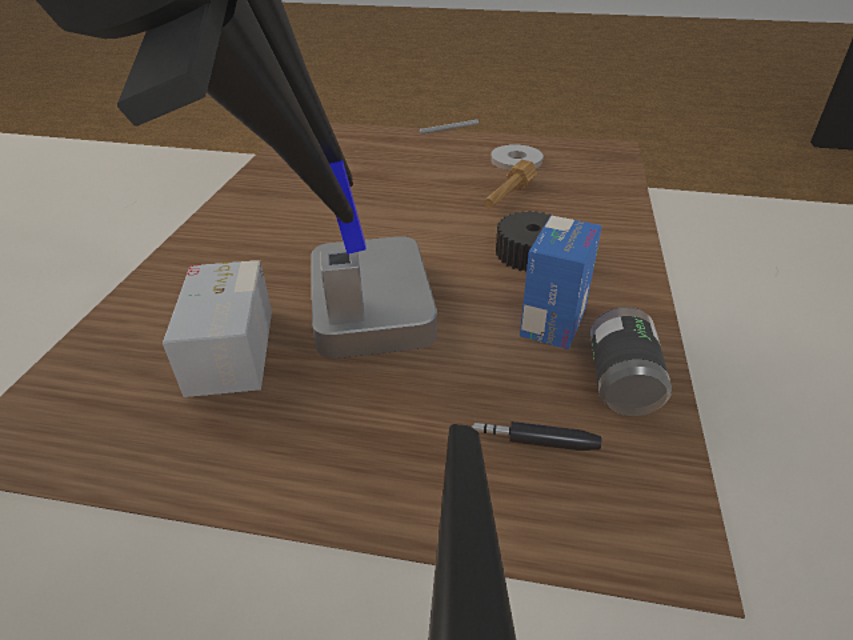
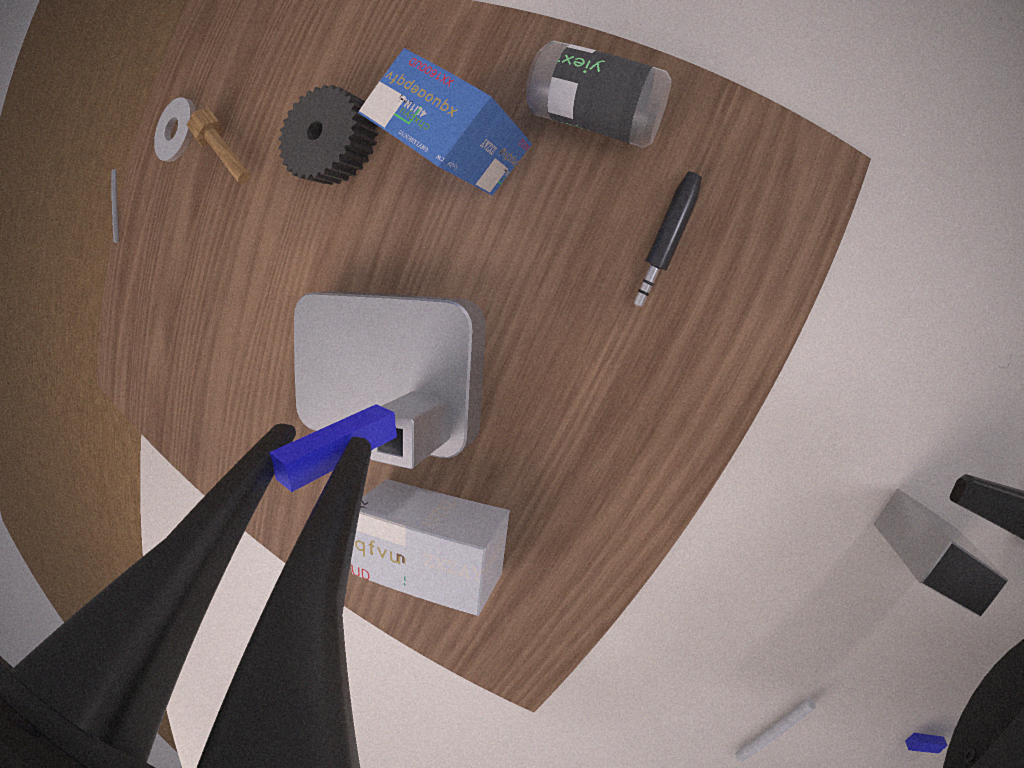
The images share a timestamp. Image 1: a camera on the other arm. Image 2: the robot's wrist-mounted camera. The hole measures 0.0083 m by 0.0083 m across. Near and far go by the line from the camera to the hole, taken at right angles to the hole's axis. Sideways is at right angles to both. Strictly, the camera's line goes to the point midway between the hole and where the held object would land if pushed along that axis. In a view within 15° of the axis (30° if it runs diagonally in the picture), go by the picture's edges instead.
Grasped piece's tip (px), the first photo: (357, 250)
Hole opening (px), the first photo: (339, 258)
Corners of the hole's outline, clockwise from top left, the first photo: (328, 253), (349, 251), (350, 262), (329, 264)
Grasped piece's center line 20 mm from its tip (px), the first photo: (343, 201)
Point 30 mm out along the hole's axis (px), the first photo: (330, 190)
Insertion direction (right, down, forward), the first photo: [0.01, 0.78, 0.62]
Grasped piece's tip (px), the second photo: (386, 420)
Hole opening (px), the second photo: (389, 440)
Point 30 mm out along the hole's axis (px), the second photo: (328, 478)
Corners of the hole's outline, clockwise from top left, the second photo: (377, 424), (402, 429), (402, 456), (377, 451)
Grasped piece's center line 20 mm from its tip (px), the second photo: (328, 448)
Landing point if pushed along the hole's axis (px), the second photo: (392, 416)
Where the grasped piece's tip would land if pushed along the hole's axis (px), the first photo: (357, 257)
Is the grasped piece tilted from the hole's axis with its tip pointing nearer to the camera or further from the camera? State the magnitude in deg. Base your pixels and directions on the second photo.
21° nearer
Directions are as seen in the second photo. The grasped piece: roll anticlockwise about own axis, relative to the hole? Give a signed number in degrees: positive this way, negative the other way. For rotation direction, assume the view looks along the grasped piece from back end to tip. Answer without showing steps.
-2
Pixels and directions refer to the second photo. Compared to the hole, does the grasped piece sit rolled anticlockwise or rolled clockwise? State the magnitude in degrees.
2° clockwise
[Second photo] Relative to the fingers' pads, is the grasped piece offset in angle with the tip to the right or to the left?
Right
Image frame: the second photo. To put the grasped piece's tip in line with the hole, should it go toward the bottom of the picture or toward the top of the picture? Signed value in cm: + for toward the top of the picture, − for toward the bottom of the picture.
-0.54
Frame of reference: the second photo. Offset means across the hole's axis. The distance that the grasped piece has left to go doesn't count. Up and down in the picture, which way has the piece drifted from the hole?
Up
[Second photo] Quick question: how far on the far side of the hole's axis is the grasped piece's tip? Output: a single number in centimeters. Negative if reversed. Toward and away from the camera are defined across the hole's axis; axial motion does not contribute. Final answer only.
-0.51
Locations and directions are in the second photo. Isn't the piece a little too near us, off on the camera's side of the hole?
Yes
